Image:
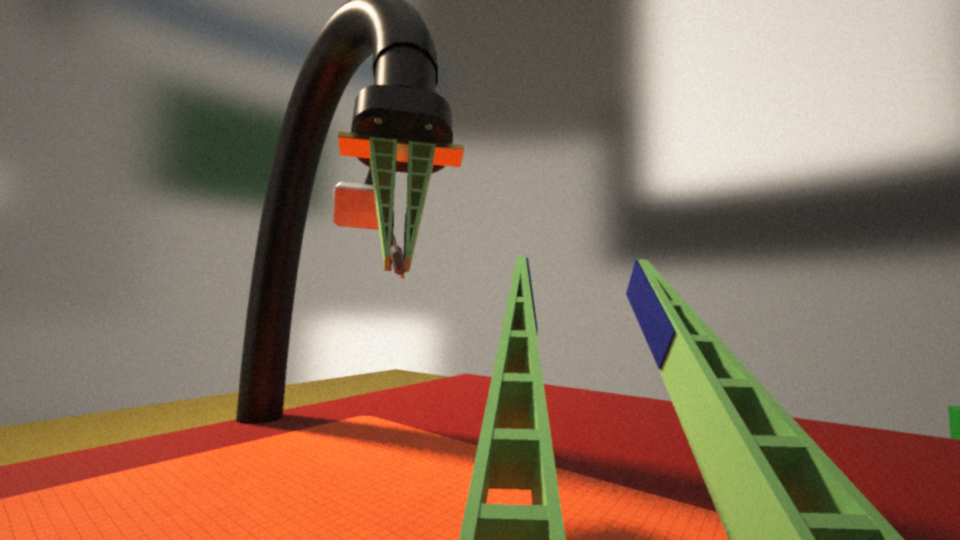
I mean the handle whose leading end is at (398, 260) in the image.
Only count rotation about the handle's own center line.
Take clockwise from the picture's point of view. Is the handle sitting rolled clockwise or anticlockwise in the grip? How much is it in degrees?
anticlockwise, 16°
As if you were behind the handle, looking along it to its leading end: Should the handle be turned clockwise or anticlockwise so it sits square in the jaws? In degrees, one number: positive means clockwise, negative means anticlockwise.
-16
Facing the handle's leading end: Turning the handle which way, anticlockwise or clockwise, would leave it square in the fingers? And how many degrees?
clockwise, 16°
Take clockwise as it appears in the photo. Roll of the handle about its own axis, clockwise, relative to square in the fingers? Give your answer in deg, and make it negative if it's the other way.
-16
